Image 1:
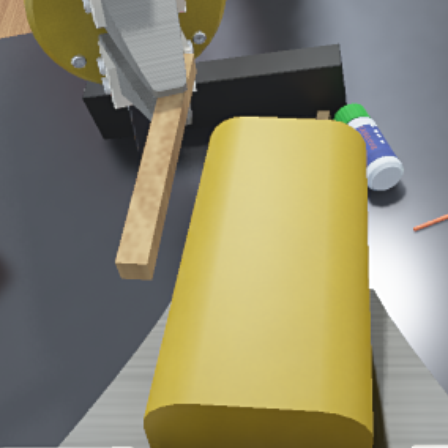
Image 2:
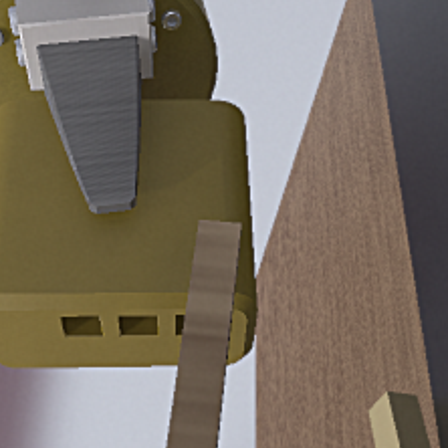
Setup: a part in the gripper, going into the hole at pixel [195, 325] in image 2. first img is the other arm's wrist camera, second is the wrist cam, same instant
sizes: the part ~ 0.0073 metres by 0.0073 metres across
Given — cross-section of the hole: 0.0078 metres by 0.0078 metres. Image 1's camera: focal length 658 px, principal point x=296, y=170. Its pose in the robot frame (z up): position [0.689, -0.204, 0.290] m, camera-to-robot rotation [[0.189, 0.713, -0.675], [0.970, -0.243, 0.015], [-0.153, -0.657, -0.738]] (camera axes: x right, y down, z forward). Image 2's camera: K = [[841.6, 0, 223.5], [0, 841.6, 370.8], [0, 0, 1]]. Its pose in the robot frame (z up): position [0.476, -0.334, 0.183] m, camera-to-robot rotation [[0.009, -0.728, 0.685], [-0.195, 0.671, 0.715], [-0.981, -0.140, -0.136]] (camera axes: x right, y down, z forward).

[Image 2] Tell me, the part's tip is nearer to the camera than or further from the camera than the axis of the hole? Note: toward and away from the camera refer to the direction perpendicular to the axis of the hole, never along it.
nearer

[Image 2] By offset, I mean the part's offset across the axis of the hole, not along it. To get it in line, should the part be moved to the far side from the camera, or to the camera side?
To the far side from the camera, 31 mm.

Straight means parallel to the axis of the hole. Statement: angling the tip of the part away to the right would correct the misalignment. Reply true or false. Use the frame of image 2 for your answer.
false
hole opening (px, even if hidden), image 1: x=265, y=269
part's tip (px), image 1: x=133, y=271
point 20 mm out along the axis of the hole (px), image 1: x=273, y=205
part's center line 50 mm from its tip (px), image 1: x=170, y=115
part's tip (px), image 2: x=219, y=235
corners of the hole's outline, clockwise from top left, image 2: x=176, y=315, x=214, y=315, x=213, y=335, x=176, y=335
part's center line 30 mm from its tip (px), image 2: x=200, y=383
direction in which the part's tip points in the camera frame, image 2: [0.10, -0.86, 0.49]
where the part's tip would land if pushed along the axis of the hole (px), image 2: x=219, y=231
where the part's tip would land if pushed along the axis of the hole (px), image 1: x=133, y=273

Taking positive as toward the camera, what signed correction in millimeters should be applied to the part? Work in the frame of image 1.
+11 mm

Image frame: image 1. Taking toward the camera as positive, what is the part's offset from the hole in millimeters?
-11 mm
